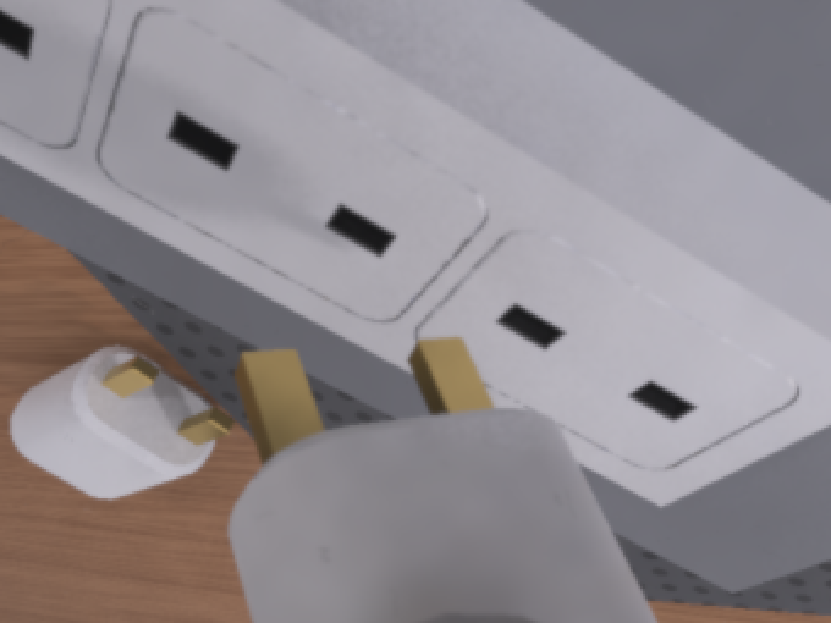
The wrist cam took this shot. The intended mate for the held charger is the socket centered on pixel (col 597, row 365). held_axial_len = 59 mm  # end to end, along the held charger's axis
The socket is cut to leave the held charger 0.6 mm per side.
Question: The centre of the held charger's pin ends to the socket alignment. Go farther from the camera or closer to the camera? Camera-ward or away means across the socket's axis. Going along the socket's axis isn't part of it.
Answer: Farther
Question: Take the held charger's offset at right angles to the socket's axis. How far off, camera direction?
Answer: 8.9 mm too close to the camera.
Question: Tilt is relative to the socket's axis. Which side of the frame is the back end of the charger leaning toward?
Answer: Right
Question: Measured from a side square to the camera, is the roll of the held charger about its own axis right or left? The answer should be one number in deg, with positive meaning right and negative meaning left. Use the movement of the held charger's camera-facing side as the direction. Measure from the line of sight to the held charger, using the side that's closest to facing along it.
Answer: +29.1
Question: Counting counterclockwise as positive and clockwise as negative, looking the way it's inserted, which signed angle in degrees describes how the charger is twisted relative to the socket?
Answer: 4.4°
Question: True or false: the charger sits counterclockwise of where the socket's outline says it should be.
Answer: True.
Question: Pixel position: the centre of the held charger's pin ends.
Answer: (352, 351)
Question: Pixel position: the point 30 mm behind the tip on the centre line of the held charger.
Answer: (439, 574)
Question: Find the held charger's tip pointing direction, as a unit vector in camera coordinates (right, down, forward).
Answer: [-0.39, -0.76, 0.52]
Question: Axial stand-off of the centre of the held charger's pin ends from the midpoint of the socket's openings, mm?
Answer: 16.2 mm
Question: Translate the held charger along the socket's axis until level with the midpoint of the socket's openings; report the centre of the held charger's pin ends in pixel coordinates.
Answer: (397, 253)
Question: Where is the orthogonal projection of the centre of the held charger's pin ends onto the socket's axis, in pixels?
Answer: (570, 466)
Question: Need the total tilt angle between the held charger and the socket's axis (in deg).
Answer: 38.1 degrees
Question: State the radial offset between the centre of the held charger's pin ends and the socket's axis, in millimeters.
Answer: 31.5 mm
